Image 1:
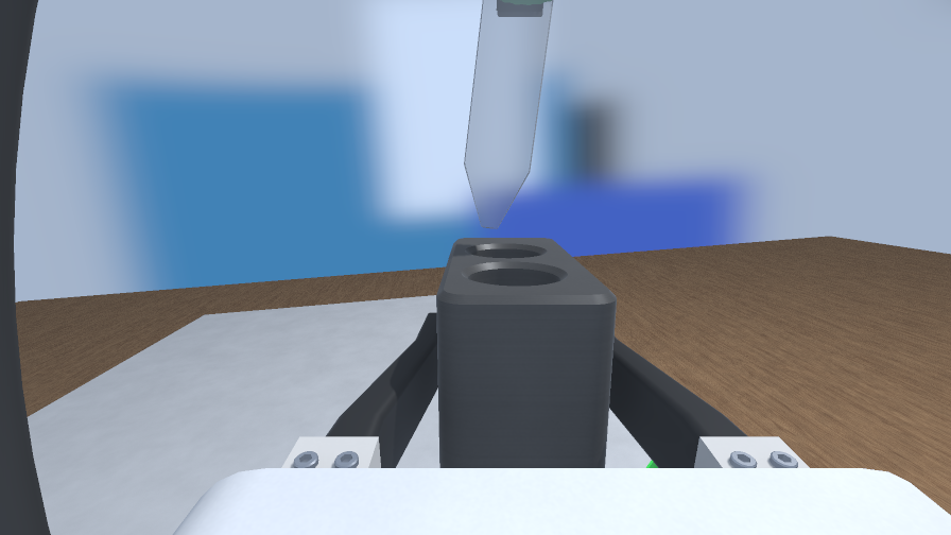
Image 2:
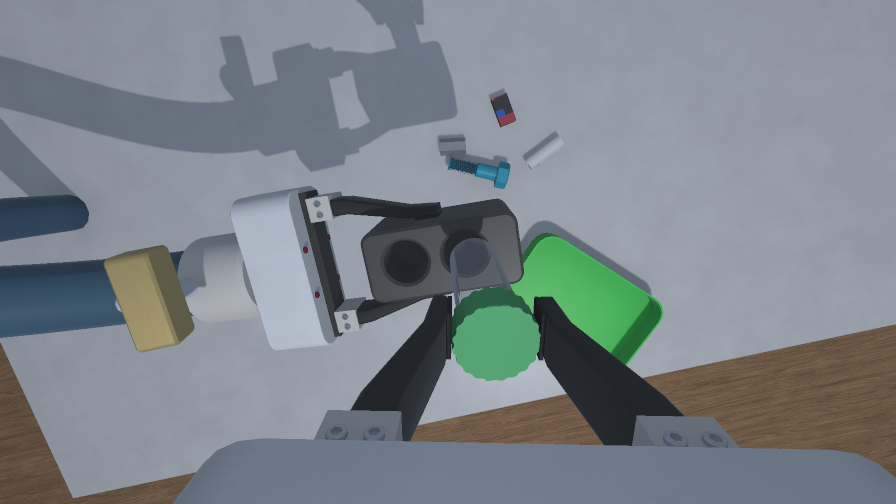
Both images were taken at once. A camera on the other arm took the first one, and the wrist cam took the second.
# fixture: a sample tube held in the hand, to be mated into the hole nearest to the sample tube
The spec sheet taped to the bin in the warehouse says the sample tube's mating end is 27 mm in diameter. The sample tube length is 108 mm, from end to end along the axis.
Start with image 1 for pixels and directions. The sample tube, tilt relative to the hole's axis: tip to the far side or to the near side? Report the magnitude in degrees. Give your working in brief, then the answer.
If it were straight, the sample tube would be seen about 83° from end-on
It's seen about 86° from end-on
Its tail end leans 86 - 83 = 3° to the far side, so its tip points to the near side
Answer: near side, 3°
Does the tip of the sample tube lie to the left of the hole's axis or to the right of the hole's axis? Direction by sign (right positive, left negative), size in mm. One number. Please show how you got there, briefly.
Tip at (489, 227), hole at (505, 250)
Gap along the axis ≈ 8.7 mm
Pushed straight in, it lands at (489, 248)
Its miss has a component of 16.6 px left
Scale that way ≈ 2.43 px/mm
Offset = 16.6 / 2.43 = 6.8 mm
Answer: -6.8
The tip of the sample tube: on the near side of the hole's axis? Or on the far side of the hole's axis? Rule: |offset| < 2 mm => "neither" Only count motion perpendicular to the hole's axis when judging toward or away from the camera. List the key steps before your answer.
Image 1: tip at (489, 227), hole at (505, 250)
Image 2: tip at (469, 245), hole at (465, 253)
Let g be the gap along the axis, d the offset away from image 1's camera, and s the offset to the right in image 1
s ≈ -6.8 mm
In image 1 it looks 9.1 mm out along the axis: 0.98 g + 0.18 d = 9.1
In image 2 it looks 2.6 mm across the axis (right is positive): 1.0 d + 0.08 s = 2.6
Solving: g = 8.7 mm, d = 3.1 mm
Answer: far side
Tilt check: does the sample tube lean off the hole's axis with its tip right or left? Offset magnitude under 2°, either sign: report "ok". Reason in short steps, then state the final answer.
Tip at (489, 227)
50 mm back along its center line: (505, 102)
If it were straight, that would be at (490, 99)
The difference has a component of 15.0 px right
At about 2.55 px/mm, that's 15.0 / 2.55 = 5.9 mm
Its tail end leans asin(5.9 / 50) = 7° that way, so its tip points left
Answer: left
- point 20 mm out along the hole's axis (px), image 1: (506, 200)
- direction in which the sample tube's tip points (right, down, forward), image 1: [-0.12, 0.98, 0.14]
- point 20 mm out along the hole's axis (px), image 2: (465, 261)
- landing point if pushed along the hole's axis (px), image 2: (469, 242)
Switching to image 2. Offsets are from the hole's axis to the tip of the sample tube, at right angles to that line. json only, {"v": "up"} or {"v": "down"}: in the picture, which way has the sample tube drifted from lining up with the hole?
{"v": "up"}
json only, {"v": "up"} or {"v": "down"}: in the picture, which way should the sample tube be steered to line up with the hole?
{"v": "down"}
